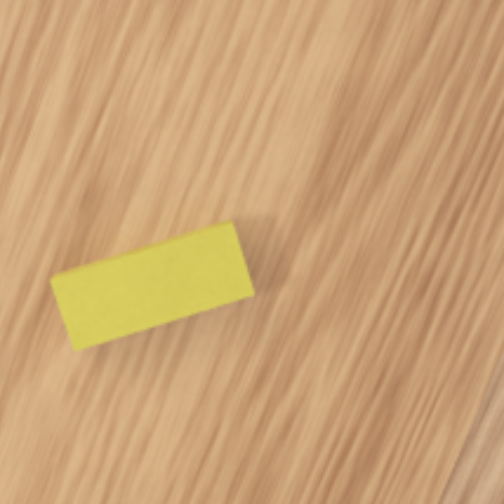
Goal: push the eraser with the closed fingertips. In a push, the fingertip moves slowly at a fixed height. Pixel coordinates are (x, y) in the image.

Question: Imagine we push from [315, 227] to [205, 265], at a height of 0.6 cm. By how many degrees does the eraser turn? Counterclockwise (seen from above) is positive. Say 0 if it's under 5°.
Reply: 0
